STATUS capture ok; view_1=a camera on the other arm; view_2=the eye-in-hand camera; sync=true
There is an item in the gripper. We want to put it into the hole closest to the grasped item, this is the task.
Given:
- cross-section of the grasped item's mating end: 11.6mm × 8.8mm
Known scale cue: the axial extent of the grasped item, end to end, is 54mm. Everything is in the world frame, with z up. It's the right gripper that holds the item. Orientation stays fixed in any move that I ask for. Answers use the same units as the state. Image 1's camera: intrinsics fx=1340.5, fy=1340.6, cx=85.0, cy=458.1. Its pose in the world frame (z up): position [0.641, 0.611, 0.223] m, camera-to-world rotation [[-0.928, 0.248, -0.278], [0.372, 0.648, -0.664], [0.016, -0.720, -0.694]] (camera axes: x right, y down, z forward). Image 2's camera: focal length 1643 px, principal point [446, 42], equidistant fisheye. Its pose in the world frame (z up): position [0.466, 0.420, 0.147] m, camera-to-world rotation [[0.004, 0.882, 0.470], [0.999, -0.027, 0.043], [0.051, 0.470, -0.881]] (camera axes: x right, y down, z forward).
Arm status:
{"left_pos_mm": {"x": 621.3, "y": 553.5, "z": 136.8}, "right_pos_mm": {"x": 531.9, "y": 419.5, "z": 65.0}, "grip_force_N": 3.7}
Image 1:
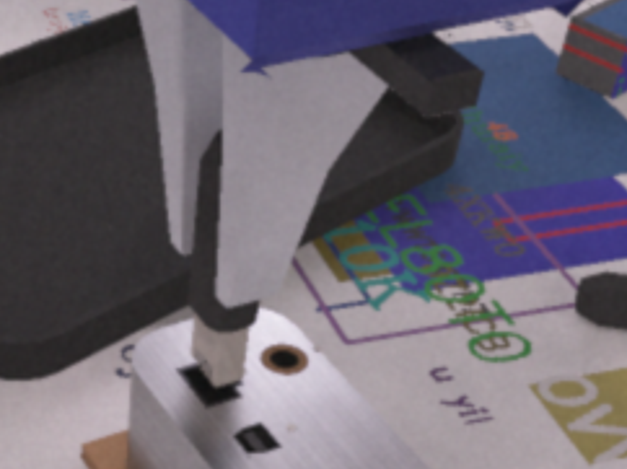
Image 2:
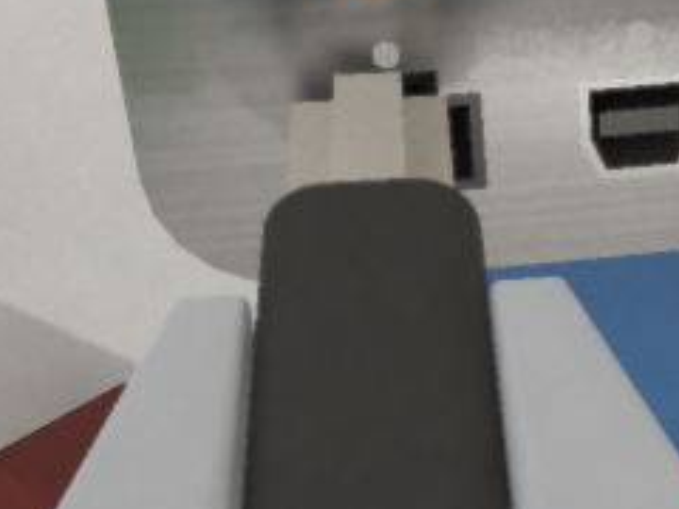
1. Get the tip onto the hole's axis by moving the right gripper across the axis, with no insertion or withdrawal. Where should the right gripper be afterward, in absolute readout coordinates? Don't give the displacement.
{"x": 534.5, "y": 421.4, "z": 65.0}

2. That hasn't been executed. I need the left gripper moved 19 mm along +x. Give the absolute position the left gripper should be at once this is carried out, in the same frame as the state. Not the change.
{"x": 640.3, "y": 553.5, "z": 136.8}
